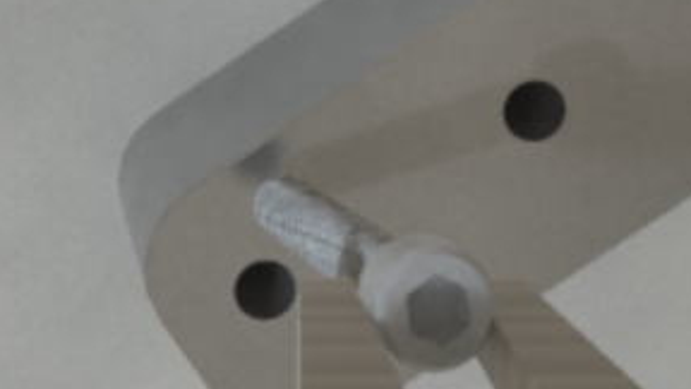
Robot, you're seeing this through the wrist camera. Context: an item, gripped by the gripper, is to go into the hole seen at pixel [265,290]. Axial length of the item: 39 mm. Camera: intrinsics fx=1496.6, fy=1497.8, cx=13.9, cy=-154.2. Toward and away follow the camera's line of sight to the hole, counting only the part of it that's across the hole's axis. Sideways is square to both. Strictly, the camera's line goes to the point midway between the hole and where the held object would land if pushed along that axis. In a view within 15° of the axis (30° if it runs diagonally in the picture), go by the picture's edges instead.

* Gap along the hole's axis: 6.7 mm
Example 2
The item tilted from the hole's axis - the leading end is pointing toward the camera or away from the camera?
Away
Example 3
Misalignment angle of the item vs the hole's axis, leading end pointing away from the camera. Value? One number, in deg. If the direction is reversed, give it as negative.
7
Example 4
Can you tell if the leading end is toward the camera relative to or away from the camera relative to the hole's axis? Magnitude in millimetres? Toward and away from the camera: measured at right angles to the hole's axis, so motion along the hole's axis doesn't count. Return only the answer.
Toward, 10.5 mm
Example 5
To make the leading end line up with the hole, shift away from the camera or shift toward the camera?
Away
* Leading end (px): [282, 204]
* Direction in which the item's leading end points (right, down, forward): [-0.11, 0.04, 0.99]
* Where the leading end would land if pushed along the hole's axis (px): [268, 180]
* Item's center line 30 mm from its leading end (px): [392, 279]
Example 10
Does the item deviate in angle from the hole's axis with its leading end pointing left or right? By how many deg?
Left, 8 degrees
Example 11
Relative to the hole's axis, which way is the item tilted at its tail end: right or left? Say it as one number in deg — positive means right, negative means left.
8
